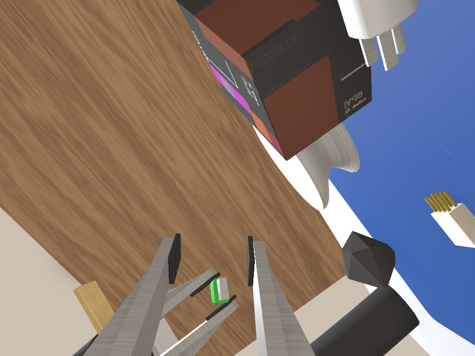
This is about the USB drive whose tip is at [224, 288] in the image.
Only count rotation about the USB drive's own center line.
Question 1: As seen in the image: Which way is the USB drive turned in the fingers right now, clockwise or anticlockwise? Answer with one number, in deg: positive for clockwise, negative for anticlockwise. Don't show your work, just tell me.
29

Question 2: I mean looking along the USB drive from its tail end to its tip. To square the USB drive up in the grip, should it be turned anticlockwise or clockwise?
clockwise

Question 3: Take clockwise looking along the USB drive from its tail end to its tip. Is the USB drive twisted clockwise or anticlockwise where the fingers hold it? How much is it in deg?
anticlockwise, 29 deg

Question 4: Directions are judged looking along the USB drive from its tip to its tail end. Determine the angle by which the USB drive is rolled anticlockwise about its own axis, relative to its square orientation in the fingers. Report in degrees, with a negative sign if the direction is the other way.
-29
